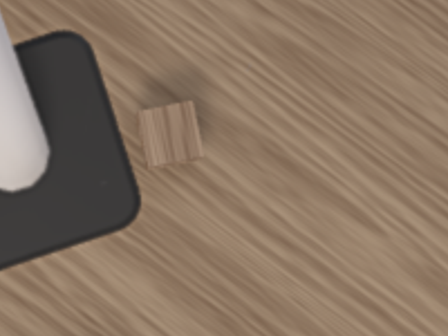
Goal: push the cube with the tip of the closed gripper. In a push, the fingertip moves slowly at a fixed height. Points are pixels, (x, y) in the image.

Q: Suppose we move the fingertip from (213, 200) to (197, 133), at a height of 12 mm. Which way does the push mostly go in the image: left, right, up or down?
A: up

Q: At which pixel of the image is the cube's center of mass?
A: (169, 136)

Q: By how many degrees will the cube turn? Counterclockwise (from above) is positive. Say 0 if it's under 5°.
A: 44
